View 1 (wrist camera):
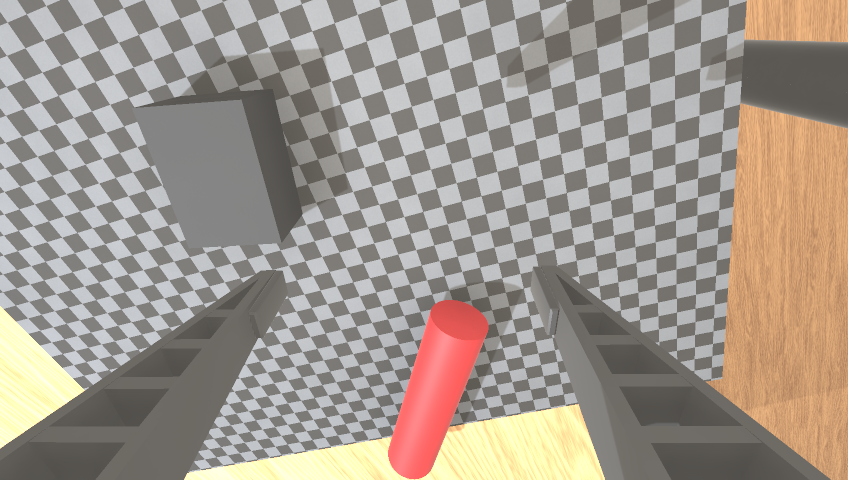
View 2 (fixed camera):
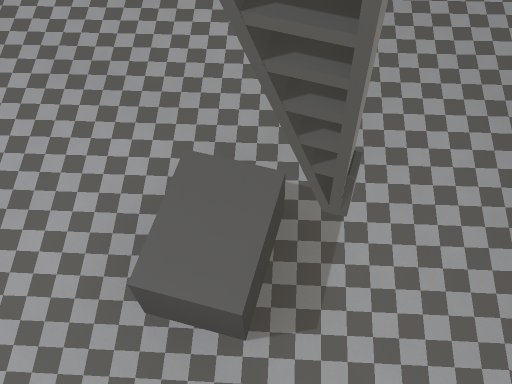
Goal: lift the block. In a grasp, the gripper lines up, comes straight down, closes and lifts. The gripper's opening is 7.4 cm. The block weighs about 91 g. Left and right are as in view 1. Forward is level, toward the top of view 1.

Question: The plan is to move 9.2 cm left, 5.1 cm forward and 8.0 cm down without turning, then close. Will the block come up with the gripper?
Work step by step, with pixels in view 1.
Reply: Open fingertips: (116, 74) and (285, 68)
Their height above the table: 1.7 cm
Way in: clear.
Between the pads: nothing. They close 0.6 cm to the side of it.
Answer: No.
